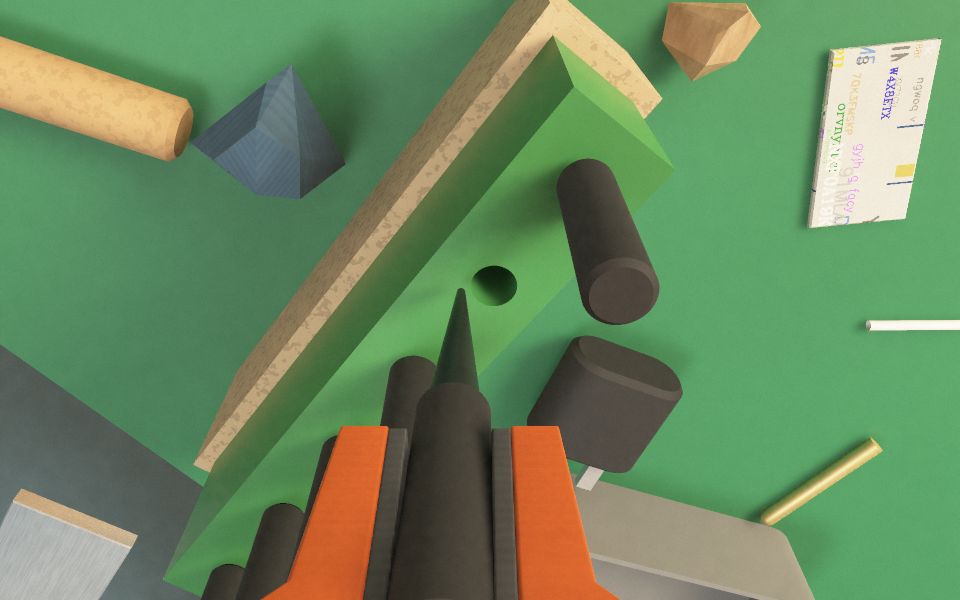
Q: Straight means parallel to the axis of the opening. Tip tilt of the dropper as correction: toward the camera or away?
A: As correction, the tip should be tilted 5° toward the camera.

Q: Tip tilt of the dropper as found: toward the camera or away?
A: As found, the tip is tilted 5° away from the camera.

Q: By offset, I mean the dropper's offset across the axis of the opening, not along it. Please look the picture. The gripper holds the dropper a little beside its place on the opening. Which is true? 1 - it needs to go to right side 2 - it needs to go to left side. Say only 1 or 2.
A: 1

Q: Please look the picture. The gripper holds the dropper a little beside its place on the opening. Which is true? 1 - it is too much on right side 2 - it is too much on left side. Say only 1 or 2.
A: 2
